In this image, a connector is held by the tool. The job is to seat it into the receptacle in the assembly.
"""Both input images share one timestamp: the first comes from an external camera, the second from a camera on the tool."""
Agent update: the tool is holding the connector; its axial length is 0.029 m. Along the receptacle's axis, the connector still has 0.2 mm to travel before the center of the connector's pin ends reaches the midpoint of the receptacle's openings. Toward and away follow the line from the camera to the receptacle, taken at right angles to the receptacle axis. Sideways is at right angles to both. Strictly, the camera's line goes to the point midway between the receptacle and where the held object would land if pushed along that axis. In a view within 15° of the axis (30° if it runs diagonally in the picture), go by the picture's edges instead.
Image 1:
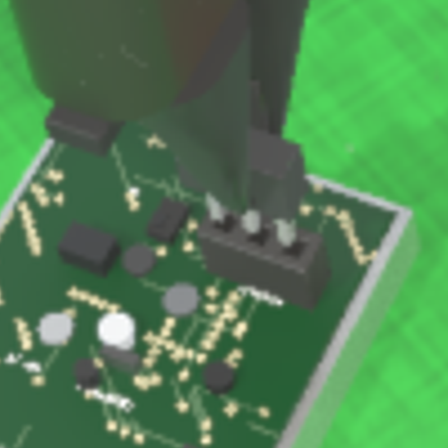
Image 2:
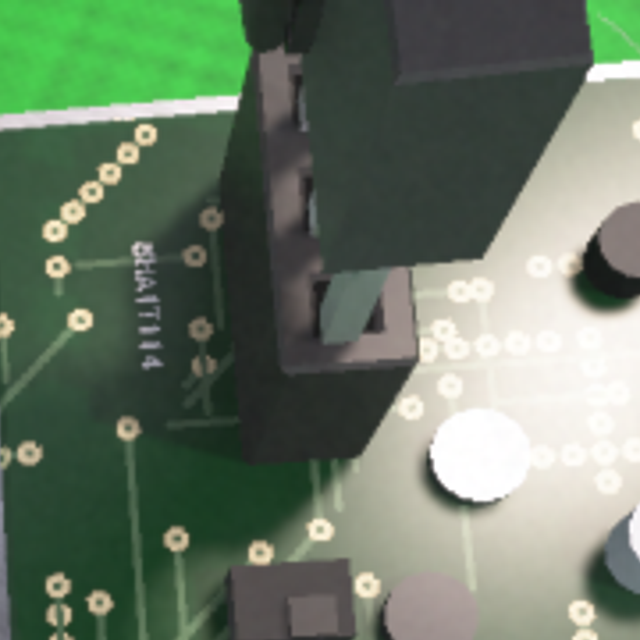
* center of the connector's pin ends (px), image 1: x=253, y=227
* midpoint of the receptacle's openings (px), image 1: x=259, y=233
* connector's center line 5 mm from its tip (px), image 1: x=250, y=212
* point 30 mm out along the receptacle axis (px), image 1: x=240, y=149
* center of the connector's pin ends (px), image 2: x=327, y=219
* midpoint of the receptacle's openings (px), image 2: x=335, y=196
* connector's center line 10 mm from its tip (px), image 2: x=363, y=118
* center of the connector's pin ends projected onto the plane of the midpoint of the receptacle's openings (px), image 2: x=326, y=221
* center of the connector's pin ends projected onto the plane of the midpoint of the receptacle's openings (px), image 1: x=253, y=227
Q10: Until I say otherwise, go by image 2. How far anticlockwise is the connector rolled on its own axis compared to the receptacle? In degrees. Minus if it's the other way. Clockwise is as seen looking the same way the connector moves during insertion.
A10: 0
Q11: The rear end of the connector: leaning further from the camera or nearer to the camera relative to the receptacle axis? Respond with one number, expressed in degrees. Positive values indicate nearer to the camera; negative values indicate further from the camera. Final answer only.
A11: 1
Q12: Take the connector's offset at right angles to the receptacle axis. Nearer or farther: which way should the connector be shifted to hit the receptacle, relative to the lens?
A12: Farther
